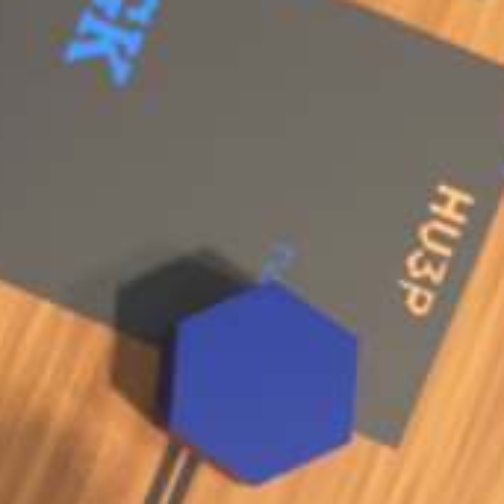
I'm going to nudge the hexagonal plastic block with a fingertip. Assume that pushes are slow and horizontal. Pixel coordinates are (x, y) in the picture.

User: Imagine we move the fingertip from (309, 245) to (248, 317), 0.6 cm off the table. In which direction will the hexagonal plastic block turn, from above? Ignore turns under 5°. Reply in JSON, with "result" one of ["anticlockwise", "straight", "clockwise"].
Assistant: {"result": "anticlockwise"}
